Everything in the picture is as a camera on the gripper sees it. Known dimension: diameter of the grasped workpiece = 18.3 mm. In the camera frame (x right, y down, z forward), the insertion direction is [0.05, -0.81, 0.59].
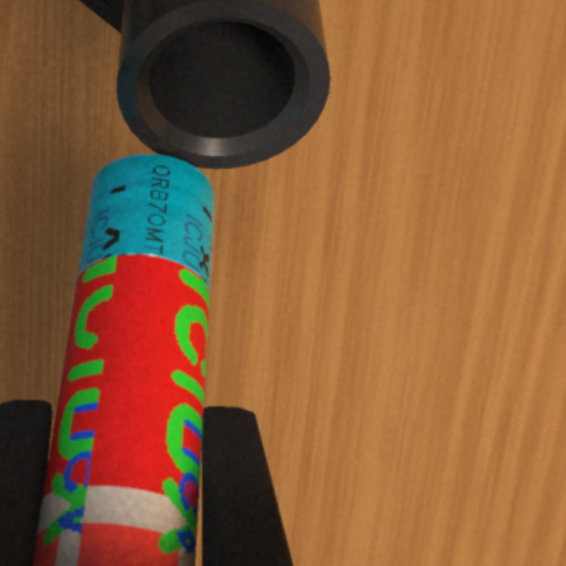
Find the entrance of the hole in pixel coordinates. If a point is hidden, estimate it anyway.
[221, 92]

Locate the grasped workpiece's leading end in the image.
[153, 194]

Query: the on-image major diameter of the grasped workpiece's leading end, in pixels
123 px

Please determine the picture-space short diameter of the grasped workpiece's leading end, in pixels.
79 px

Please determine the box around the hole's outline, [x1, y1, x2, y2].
[149, 29, 295, 147]

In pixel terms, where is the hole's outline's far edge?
[219, 147]

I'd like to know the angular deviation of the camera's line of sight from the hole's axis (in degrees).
39°

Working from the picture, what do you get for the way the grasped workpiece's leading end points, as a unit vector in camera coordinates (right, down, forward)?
[0.10, -0.85, 0.52]

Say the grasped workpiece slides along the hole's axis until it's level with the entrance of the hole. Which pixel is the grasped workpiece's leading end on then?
[153, 180]

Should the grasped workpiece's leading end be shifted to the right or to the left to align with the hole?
Right

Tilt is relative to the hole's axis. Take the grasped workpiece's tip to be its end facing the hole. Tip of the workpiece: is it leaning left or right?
Right.

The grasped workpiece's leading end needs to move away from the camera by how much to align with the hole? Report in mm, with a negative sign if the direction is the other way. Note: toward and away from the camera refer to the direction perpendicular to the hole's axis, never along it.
-16.4

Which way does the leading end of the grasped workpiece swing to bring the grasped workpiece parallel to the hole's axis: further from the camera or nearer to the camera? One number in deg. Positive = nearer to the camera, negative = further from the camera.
-4

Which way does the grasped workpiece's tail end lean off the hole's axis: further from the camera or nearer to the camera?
Further
